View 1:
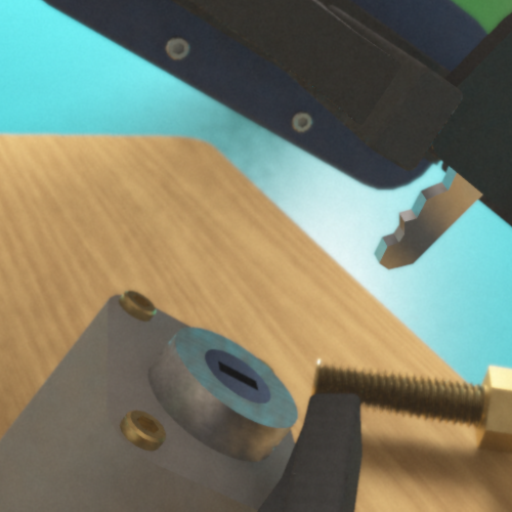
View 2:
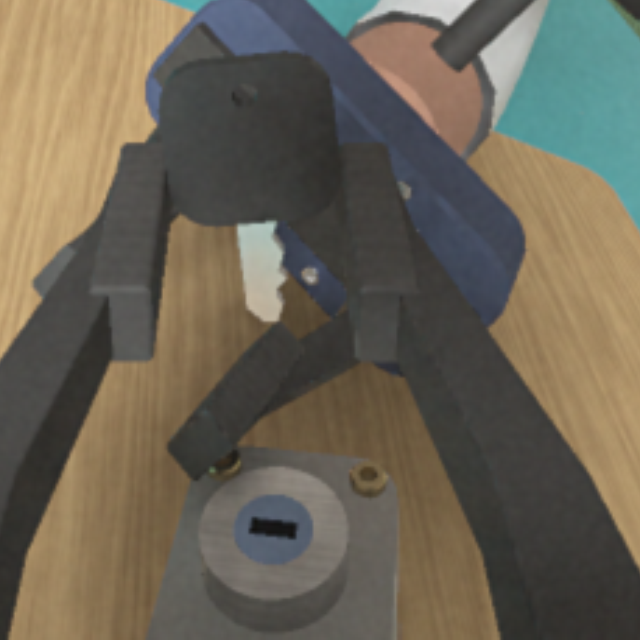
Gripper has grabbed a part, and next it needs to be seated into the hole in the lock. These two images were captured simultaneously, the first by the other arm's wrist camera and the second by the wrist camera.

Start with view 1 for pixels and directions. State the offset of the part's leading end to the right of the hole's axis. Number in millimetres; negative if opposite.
+6.4

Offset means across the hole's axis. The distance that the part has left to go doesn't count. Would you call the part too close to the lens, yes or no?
Yes

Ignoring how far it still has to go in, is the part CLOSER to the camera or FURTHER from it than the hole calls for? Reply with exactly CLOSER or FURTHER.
CLOSER

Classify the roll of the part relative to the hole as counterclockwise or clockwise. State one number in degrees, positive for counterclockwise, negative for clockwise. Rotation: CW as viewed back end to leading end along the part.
+10

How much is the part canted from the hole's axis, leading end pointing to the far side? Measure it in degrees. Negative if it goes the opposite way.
+2

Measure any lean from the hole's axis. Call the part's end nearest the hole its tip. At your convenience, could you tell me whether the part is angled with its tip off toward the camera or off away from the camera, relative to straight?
Away
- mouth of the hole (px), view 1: (238, 376)
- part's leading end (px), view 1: (380, 262)
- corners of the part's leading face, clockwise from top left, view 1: (373, 253), (382, 260), (388, 270), (378, 263)
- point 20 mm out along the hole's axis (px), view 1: (310, 285)
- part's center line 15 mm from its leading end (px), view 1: (449, 193)
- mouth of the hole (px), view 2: (273, 528)
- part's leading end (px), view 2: (271, 316)
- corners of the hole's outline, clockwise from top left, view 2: (251, 517), (298, 522), (295, 539), (248, 534)
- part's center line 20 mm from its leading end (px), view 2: (258, 209)
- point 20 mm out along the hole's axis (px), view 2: (268, 434)
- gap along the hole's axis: 32.7 mm
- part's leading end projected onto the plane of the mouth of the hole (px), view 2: (278, 466)
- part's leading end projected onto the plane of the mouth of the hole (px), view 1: (252, 420)

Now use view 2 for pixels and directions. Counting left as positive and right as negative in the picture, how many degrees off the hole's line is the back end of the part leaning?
3°
